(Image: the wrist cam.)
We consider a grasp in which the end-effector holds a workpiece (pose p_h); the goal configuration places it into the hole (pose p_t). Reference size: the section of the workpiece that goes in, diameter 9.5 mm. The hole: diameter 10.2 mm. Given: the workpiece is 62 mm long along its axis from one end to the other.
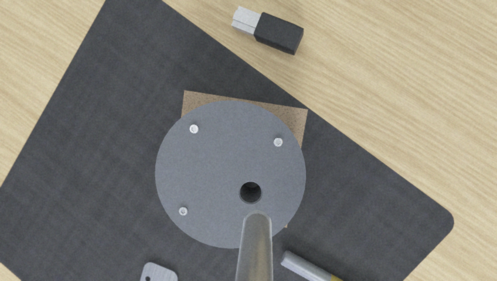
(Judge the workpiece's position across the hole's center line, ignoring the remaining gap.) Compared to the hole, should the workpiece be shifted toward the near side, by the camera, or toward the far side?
Toward the far side, 1.3 mm.
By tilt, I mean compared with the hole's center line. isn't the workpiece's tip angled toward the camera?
yes
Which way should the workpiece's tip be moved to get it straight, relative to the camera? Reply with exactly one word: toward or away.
away
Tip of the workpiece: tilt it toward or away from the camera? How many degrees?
Away, 12°
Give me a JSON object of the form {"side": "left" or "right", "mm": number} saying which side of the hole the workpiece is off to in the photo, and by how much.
{"side": "right", "mm": 3.2}
